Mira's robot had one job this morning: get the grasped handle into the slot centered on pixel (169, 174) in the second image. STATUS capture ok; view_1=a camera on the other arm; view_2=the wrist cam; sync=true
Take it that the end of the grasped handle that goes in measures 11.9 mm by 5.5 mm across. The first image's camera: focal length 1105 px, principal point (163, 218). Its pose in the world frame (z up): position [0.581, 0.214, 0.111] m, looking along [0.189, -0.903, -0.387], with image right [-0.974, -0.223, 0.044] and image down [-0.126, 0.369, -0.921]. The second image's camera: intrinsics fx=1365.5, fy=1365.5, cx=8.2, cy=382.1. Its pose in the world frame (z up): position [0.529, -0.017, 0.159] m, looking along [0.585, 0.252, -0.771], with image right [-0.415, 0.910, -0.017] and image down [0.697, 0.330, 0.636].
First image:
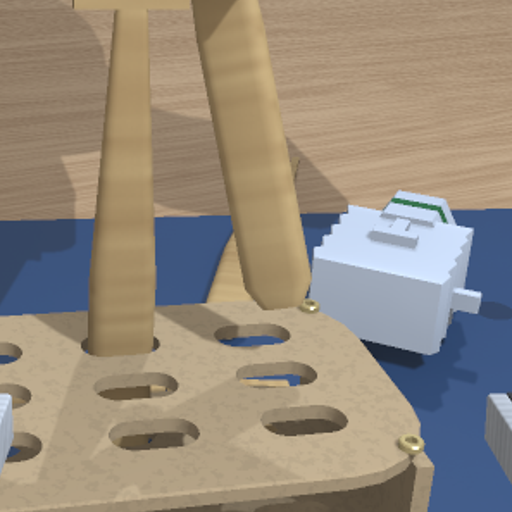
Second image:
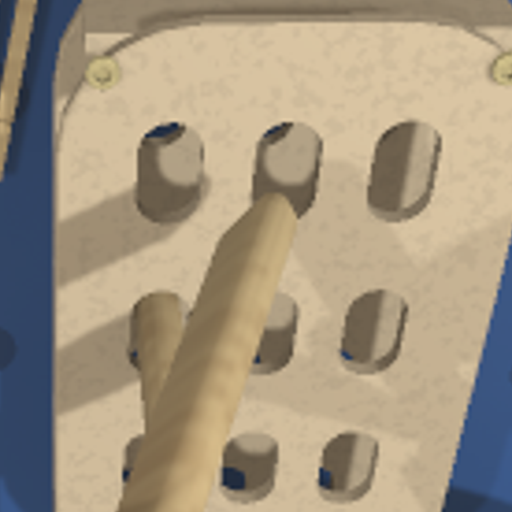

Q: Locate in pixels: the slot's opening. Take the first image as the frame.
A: (252, 334)

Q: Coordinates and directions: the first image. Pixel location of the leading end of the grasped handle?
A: (282, 306)

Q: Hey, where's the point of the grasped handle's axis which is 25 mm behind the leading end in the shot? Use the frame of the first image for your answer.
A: (255, 164)

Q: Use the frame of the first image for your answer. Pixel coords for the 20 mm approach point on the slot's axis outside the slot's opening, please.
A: (260, 235)

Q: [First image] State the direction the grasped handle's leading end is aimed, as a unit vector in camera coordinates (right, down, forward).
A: [0.20, 0.98, 0.10]

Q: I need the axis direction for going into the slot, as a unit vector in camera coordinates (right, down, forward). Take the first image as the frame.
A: [-0.04, 0.92, 0.39]

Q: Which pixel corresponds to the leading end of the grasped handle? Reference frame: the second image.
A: (264, 212)

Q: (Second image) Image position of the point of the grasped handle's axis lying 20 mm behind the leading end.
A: (222, 332)

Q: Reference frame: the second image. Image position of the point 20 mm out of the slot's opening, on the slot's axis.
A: (182, 267)

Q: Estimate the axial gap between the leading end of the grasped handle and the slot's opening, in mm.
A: 11

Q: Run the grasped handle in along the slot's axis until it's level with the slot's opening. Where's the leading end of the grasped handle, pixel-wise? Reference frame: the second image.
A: (253, 163)

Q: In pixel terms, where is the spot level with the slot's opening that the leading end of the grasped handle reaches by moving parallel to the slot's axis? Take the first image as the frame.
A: (277, 362)

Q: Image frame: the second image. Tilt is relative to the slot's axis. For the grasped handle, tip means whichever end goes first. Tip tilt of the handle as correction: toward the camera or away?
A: As correction, the tip should be tilted 5° away from the camera.

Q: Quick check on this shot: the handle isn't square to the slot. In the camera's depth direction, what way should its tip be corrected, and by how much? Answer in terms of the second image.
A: Away from the camera, 5°

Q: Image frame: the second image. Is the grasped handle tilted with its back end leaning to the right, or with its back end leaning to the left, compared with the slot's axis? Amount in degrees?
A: 21° left

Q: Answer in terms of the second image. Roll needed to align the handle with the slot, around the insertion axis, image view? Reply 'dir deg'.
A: ccw 31

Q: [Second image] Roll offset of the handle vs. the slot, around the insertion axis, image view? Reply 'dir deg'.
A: cw 31

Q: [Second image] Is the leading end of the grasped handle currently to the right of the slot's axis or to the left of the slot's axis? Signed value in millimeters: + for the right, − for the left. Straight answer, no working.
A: 10

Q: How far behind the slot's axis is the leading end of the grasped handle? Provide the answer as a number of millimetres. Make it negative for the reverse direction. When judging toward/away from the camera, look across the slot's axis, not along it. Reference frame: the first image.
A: -9

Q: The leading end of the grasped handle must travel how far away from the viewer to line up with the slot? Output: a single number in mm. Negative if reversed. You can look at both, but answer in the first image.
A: 9
